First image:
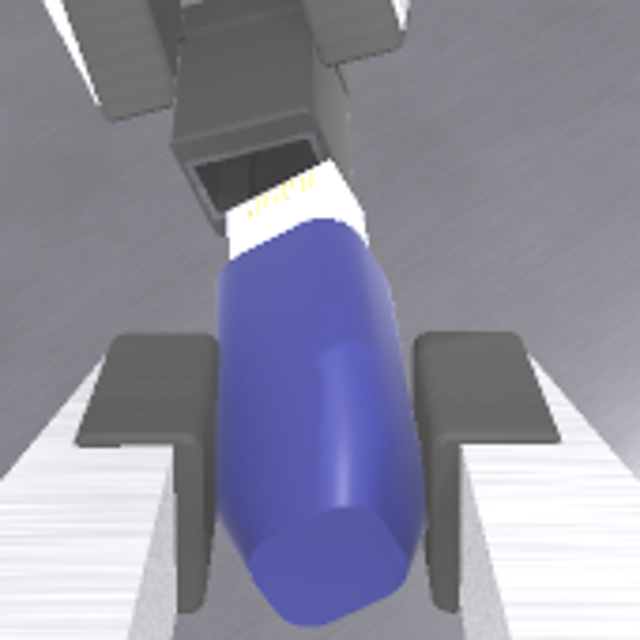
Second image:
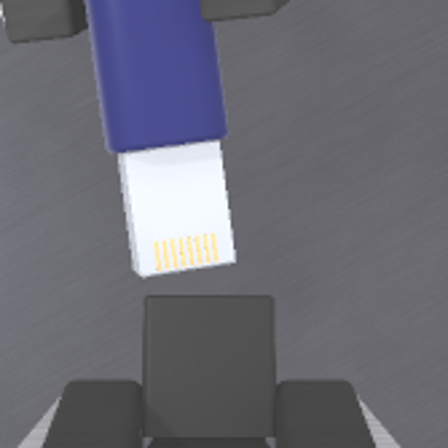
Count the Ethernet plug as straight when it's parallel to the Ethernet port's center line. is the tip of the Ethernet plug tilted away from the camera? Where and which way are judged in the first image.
yes
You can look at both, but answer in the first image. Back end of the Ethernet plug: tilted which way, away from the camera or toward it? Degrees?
Toward the camera, 16°
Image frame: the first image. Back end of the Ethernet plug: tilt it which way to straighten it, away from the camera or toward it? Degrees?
Away from the camera, 16°
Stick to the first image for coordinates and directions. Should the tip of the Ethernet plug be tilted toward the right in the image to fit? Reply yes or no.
yes
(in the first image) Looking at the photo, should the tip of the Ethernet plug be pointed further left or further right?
It should be pointed further right.
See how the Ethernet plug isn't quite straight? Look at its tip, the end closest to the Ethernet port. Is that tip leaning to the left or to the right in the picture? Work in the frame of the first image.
Left
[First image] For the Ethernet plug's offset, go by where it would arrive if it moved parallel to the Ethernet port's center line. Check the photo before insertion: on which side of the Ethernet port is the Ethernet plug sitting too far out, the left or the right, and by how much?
The right, 3.4 mm
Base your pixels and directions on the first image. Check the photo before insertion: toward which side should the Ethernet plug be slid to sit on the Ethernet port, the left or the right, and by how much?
The left, 3.4 mm
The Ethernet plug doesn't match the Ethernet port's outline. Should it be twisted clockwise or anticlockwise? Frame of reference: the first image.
clockwise
